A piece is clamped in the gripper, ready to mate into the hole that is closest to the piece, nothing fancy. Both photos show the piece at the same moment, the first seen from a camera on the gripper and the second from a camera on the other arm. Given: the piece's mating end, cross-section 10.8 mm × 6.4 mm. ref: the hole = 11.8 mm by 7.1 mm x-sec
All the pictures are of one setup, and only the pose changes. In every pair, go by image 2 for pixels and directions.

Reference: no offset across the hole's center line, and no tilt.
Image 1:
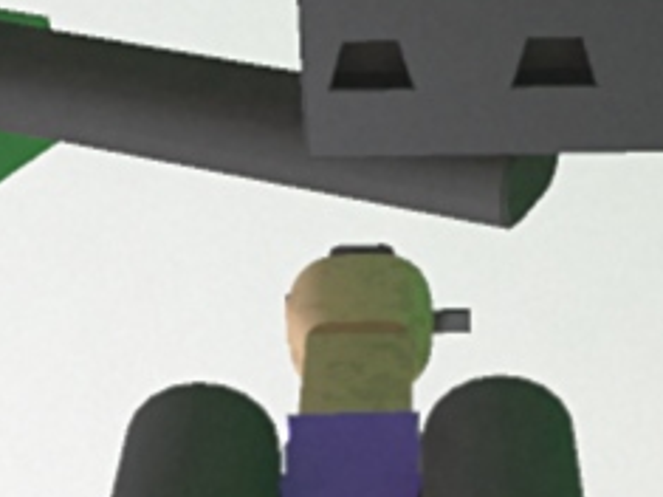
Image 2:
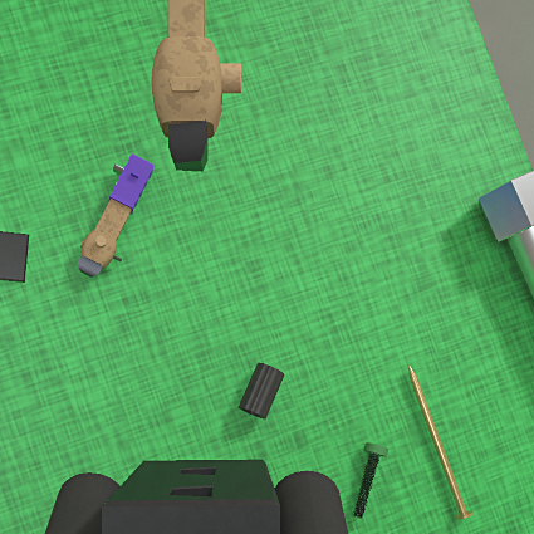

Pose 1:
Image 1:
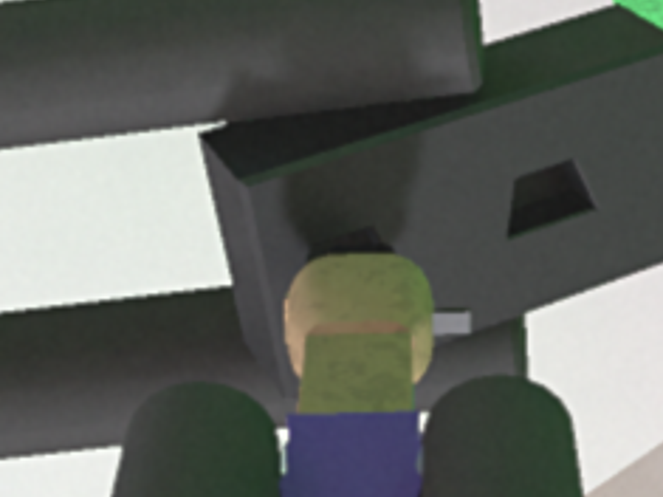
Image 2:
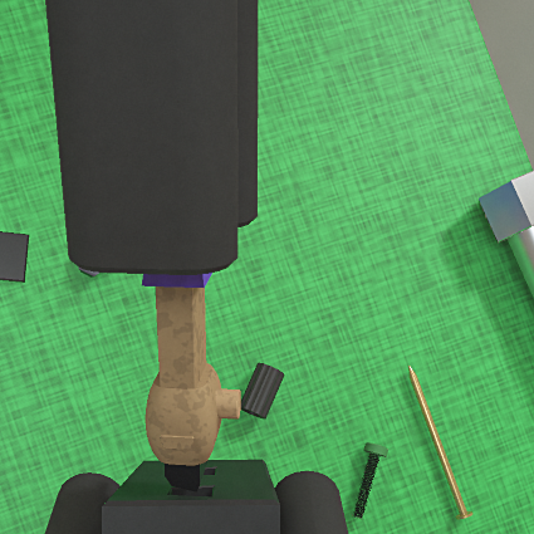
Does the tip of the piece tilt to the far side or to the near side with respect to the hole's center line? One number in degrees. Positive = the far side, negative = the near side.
+23
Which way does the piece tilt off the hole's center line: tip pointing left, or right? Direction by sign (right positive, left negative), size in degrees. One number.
+1
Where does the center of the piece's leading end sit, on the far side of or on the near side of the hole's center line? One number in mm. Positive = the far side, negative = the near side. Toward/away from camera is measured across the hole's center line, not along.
+1.5
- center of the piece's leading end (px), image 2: [187, 479]
